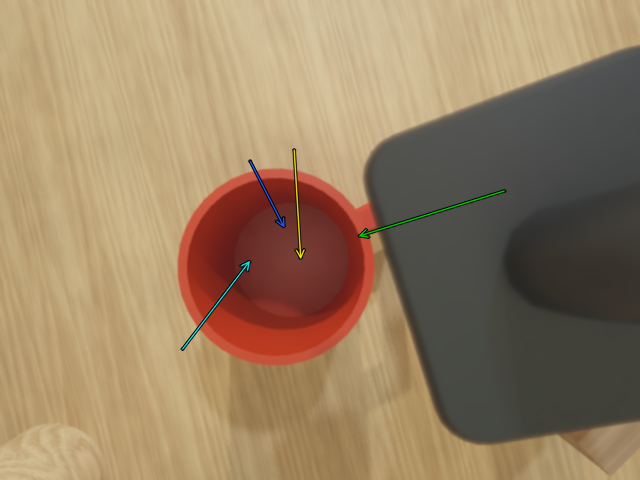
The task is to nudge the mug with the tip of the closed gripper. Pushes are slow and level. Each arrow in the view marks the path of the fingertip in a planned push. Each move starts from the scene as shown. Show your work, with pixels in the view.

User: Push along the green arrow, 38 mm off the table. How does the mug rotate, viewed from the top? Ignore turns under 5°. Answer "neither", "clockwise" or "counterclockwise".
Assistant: Center of mass: (298, 255)
Path: (504, 190) to (359, 235)
The line of the push goes through the center of mass.
That leaves almost no lever to turn it.
Answer: neither

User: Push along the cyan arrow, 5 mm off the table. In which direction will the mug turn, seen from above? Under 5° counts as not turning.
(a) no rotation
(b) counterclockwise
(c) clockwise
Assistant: Center of mass: (298, 255)
Path: (182, 349) to (249, 261)
Looking along the push, its line passes 21 mm left of the center of mass.
Pushing on the left turns it clockwise.
Answer: c
